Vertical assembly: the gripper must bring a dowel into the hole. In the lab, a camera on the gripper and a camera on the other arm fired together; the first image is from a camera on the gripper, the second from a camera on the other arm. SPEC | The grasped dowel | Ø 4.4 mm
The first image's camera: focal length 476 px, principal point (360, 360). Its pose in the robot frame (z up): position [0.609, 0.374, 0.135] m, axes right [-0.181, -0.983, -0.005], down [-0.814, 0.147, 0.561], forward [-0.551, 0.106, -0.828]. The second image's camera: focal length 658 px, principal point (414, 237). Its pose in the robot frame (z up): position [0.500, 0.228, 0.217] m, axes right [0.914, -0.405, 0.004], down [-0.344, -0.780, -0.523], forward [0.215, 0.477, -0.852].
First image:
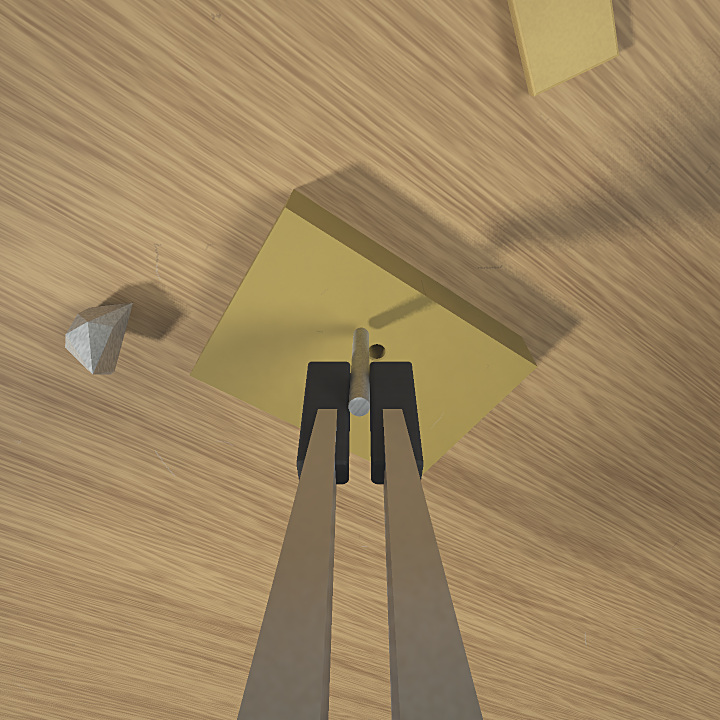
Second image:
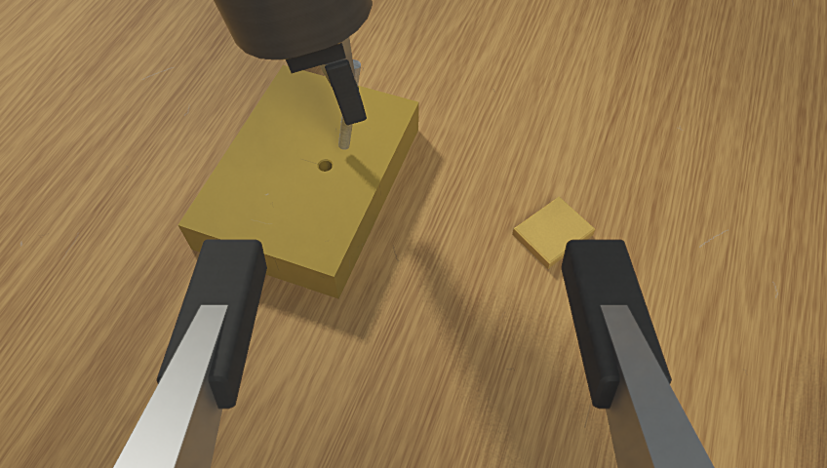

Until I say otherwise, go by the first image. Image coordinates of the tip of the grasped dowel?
(361, 334)
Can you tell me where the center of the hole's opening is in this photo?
(376, 352)
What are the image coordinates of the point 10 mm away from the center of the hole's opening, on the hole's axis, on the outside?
(377, 372)
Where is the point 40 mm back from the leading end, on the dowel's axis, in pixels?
(359, 406)
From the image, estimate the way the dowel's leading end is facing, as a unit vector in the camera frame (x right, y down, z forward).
[0.01, -0.41, 0.91]
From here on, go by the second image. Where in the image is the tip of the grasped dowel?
(343, 145)
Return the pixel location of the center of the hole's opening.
(325, 165)
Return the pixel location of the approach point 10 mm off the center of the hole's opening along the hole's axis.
(322, 148)
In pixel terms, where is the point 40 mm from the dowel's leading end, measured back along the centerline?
(354, 65)
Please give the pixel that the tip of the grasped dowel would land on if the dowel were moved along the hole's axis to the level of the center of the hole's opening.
(344, 152)
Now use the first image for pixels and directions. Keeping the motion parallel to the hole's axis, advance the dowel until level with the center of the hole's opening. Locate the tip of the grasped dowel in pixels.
(361, 327)
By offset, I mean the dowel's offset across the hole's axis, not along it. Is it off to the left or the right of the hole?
left
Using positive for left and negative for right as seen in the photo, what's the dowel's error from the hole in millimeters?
+4 mm
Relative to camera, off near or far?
Near
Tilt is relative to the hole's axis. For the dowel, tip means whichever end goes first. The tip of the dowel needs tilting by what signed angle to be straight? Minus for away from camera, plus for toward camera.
+10.1°
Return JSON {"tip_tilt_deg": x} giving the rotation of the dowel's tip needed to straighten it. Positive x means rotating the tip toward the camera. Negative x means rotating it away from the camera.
{"tip_tilt_deg": 10.1}
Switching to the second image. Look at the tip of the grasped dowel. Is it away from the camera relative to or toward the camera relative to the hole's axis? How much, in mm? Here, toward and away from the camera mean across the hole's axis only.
away, 5 mm
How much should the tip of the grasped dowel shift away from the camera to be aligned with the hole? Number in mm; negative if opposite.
-5
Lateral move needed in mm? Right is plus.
-8 mm
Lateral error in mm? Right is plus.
8 mm
